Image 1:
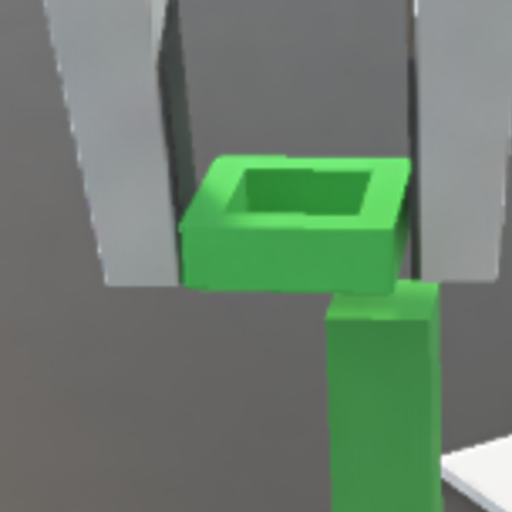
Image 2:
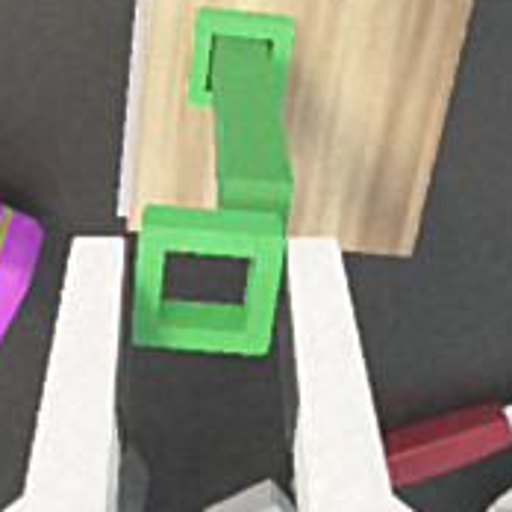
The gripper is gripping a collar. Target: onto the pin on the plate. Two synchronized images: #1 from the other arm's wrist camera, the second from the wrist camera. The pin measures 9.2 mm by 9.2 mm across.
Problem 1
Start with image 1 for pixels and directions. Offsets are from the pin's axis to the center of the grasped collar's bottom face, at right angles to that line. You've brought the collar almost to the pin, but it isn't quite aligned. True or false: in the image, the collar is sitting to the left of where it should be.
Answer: True
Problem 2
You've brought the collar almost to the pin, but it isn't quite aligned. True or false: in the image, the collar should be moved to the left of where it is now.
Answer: False
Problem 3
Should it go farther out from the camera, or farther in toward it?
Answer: Farther out from the camera, 4 mm.
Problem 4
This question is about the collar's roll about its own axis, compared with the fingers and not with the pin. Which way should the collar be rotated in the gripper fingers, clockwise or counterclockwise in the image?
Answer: Counterclockwise
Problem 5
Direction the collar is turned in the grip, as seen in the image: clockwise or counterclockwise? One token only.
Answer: clockwise
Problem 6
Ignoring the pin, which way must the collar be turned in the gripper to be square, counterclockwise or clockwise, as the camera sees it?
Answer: It must be turned counterclockwise in the gripper.
